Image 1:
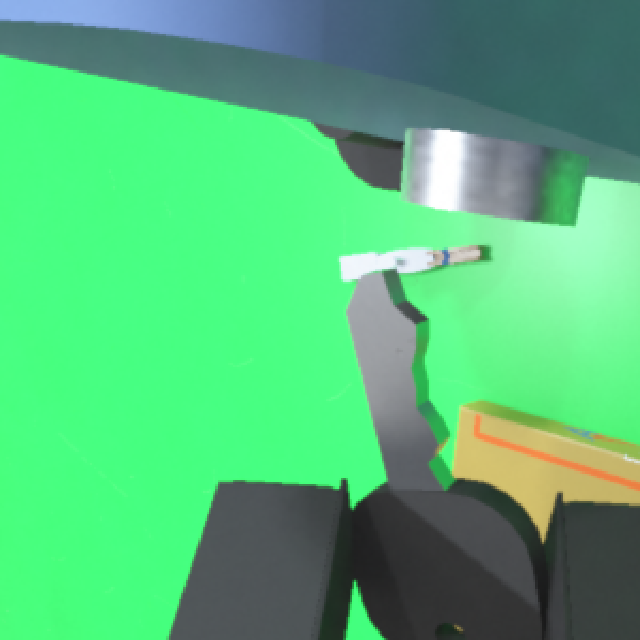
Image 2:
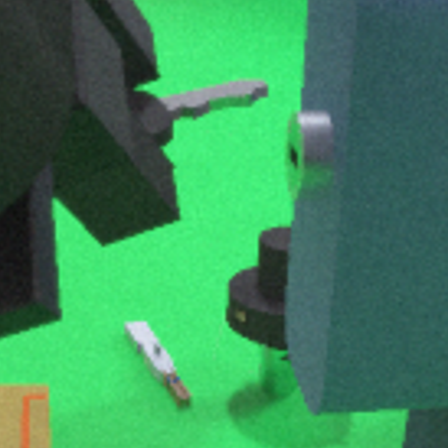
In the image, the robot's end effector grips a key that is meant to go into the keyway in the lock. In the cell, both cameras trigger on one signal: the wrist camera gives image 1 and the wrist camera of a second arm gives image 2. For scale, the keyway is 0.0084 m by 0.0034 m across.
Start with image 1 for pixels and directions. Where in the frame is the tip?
(378, 271)

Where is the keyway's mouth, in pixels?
(488, 212)

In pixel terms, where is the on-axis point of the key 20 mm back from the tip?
(423, 471)

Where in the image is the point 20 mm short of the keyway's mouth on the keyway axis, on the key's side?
(462, 402)

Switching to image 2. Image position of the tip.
(266, 88)

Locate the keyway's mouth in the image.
(293, 155)

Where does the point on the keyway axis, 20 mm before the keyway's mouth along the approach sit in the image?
(193, 155)

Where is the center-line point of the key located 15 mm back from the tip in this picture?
(195, 104)

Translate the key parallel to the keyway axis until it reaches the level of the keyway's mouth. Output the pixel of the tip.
(295, 88)

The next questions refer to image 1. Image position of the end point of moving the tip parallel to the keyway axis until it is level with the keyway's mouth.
(384, 200)

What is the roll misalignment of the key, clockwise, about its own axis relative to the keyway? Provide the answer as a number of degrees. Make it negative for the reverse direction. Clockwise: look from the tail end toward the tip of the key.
8

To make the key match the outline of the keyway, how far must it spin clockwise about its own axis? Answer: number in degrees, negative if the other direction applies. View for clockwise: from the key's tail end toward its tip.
-8

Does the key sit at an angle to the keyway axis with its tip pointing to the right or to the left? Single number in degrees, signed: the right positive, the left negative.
-18

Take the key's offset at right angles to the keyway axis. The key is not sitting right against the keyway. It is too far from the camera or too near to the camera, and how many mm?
Too near to the camera, by 9.2 mm.

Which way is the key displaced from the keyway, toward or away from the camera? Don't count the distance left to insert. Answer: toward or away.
toward

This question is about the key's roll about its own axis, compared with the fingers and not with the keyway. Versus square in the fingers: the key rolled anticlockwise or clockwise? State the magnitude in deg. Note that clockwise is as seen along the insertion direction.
25° anticlockwise
